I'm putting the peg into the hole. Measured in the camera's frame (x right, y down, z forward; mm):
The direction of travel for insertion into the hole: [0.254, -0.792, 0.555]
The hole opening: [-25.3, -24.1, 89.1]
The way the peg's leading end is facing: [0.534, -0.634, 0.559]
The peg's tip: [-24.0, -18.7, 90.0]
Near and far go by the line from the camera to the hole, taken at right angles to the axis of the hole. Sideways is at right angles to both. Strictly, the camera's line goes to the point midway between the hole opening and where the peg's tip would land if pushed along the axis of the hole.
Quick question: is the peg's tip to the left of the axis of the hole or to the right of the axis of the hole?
right
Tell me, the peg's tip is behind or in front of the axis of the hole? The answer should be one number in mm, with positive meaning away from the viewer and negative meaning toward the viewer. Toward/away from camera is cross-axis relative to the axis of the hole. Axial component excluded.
2
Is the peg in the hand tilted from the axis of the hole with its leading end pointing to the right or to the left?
right
